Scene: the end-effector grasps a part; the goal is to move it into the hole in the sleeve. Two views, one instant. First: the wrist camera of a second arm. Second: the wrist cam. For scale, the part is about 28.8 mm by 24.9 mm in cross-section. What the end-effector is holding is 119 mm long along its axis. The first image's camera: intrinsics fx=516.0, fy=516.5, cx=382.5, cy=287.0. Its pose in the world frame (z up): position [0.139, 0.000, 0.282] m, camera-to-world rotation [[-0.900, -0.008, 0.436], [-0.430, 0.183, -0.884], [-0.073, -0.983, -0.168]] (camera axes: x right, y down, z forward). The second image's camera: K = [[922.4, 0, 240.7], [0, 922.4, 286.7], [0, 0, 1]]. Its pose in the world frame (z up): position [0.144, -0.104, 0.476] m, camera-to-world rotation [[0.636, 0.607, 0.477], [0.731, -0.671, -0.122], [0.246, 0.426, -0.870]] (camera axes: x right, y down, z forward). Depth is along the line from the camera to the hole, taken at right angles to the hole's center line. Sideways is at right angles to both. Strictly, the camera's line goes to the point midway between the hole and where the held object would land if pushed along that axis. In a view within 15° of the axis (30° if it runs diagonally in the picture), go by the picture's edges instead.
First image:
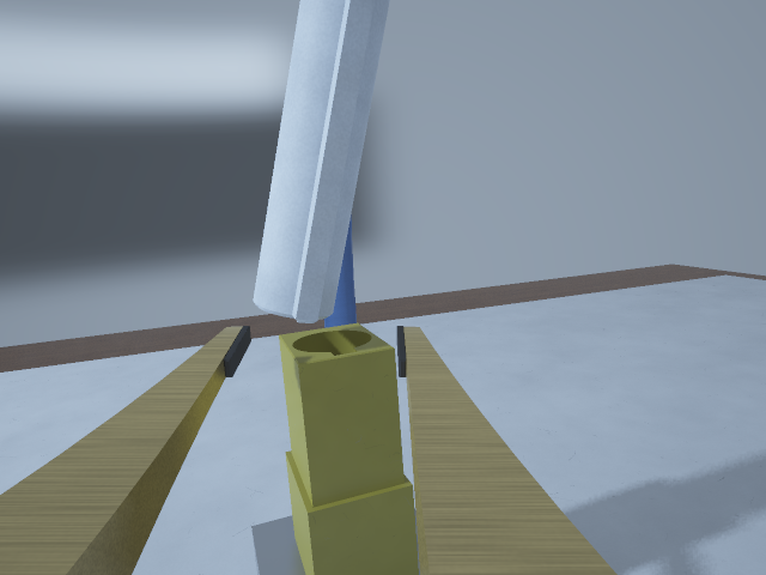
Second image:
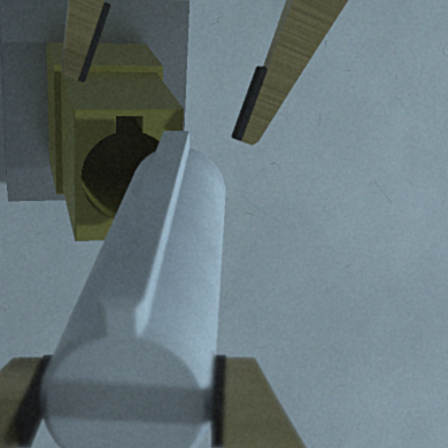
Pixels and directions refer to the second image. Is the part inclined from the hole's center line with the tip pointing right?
Yes
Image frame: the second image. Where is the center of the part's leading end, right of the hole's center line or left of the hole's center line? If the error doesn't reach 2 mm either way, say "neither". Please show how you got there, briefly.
Tip at x=178, y=191, hole at x=128, y=176
Gap along the axis ≈ 11.8 mm
Pushed straight in, it lands at x=170, y=177
Its miss has a component of 37.1 px right
Scale that way ≈ 3.67 px/mm
Offset = 37.1 / 3.67 = 10.1 mm
Answer: Right
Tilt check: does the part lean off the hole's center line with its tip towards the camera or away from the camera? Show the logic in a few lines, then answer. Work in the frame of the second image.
Tip at x=178, y=191
50 mm back along its center line: x=163, y=252
If it were straight, that would be at x=221, y=269
The difference has a component of 37.1 px towards the camera
At about 4.17 px/mm, that's 37.1 / 4.17 = 8.9 mm
Its tail end leans asin(8.9 / 50) = 10° that way, so its tip points away from the camera
Answer: Away
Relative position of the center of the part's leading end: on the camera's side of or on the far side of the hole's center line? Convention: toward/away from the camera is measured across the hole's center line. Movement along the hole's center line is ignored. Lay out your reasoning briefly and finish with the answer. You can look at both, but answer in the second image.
The second image: tip at x=178, y=191, hole at x=128, y=176
The first image: tip at x=293, y=309, hole at x=332, y=340
Let g be the gap along the axis, d the offset away from the second image's camera, and s the offset to the right in the second image
s ≈ 10.1 mm
In the second image it looks 8.6 mm out along the axis: 0.35 g + 0.94 d - 0.05 s = 8.6
In the first image it looks 10.8 mm out along the axis: 0.97 g + 0.2 d - 0.16 s = 10.8
Solving: g = 11.7 mm, d = 5.3 mm
Answer: Far side
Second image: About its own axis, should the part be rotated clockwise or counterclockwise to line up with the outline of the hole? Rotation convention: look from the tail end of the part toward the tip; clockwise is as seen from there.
Clockwise
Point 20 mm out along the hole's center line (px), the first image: x=326, y=279
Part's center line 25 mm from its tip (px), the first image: x=306, y=230
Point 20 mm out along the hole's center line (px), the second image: x=139, y=202
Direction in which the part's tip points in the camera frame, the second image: [0.00, -0.36, 0.93]
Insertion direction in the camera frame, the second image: [-0.25, -0.43, 0.87]
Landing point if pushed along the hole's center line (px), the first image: x=296, y=345
